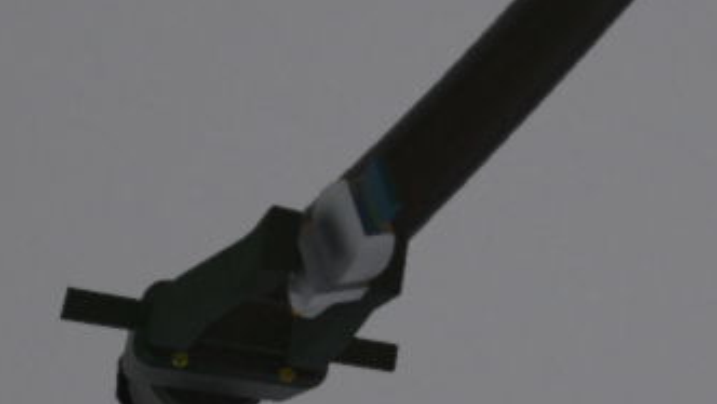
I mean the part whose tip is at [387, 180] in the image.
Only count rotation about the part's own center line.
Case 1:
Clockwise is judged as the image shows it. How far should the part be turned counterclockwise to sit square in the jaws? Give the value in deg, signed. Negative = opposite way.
-22

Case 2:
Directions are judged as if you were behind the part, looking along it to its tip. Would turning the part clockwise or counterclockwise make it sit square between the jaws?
counterclockwise

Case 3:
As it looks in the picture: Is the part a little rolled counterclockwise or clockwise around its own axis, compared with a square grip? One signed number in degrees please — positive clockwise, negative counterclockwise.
-22

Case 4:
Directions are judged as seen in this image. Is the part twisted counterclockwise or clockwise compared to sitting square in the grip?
counterclockwise
